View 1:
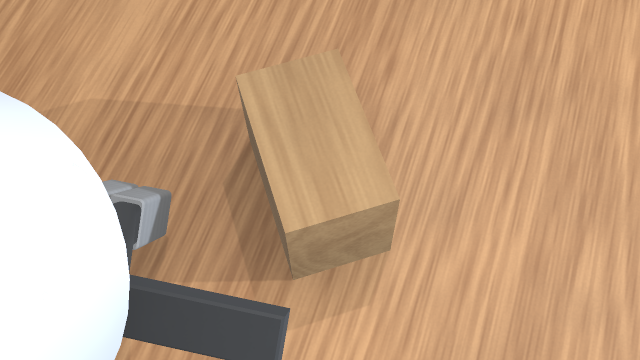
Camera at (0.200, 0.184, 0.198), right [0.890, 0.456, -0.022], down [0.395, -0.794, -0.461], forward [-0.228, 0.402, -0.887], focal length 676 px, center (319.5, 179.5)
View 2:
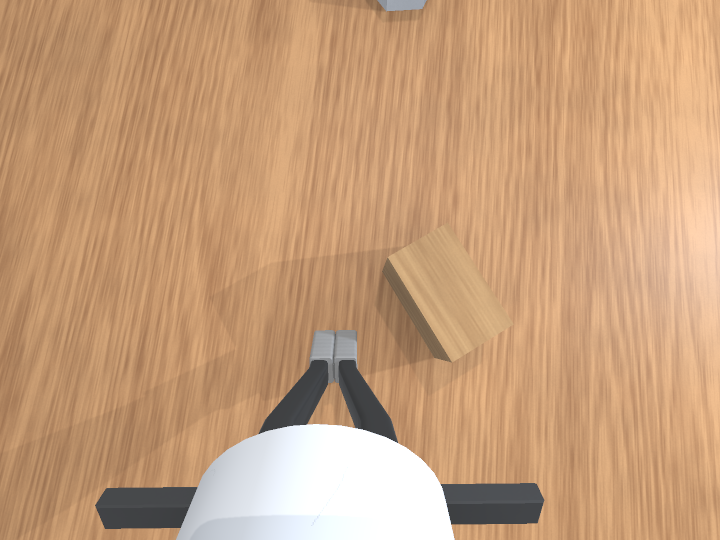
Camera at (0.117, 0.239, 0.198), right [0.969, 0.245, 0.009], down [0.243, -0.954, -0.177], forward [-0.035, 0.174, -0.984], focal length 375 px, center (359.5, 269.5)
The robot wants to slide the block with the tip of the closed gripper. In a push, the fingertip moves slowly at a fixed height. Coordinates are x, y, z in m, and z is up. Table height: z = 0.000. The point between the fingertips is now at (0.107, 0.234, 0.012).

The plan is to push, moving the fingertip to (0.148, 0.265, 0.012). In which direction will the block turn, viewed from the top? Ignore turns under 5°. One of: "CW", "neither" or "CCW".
neither
